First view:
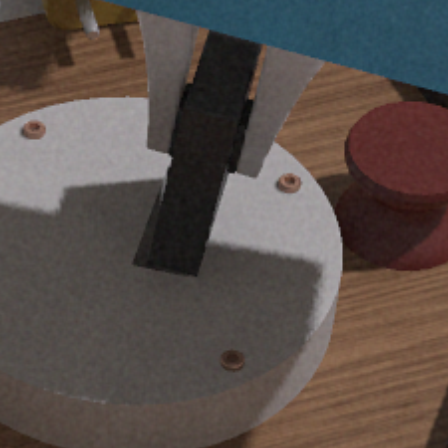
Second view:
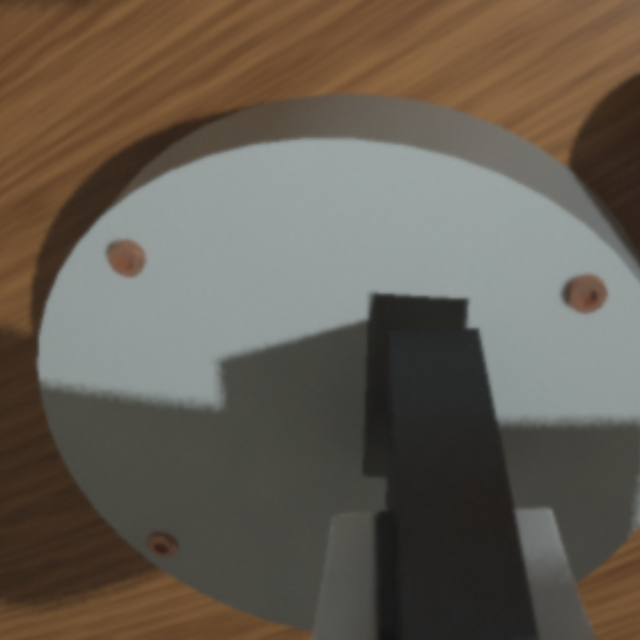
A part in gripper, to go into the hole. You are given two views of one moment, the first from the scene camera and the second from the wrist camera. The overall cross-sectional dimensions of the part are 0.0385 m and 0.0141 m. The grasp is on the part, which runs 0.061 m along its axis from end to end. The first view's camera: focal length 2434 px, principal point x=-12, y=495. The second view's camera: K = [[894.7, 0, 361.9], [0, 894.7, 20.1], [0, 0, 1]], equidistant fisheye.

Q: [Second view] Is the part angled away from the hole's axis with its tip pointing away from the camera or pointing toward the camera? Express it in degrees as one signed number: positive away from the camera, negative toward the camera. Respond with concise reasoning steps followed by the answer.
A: If it were straight, the part would be seen about 39° from end-on
It's seen about 41° from end-on
Its rear end leans 41 - 39 = 2° away from the camera, so its tip points toward the camera
So: -2
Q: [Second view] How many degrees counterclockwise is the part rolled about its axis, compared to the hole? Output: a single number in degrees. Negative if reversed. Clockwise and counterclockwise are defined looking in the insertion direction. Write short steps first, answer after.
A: Across its tip, its midline runs from x=391, y=419 to x=467, y=417
Matched to the hole, that would run from x=391, y=418 to x=467, y=418
So it's rolled about 1° counterclockwise
So: 1
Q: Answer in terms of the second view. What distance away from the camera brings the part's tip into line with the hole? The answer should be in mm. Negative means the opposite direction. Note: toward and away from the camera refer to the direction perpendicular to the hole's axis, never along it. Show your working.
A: The second view: tip at x=429, y=418, hole at x=412, y=395
The first view: tip at x=187, y=221, hole at x=178, y=220
Let g be the gap along the axis, d the offset away from the second view's camera, and s the offset to the right in the second view
s ≈ 3.2 mm
In the second view it looks 3.8 mm out along the axis: 0.61 g + 0.79 d - 0.01 s = 3.8
In the first view it looks -0.1 mm out along the axis: 0.7 g - 0.7 d - 0.14 s = -0.1
Solving: g = 3.0 mm, d = 2.5 mm
So: -2.5
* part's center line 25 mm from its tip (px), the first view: x=203, y=159
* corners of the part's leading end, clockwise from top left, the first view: x=180, y=168, x=224, y=181, x=195, y=276, x=149, y=263
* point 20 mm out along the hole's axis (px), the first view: x=182, y=168
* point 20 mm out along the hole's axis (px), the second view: x=403, y=472
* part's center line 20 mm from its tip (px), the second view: x=437, y=501
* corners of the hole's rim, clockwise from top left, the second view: x=368, y=292, x=469, y=298, x=450, y=482, x=362, y=476
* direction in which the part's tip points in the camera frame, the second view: [0.00, -0.26, 0.97]
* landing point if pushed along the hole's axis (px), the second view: x=430, y=407
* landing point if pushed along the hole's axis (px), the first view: x=186, y=229
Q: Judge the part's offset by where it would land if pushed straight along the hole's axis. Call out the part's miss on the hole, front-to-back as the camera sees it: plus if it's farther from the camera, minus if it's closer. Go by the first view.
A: -3.1 mm
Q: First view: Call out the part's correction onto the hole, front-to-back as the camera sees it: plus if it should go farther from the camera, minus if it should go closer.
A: +3.1 mm
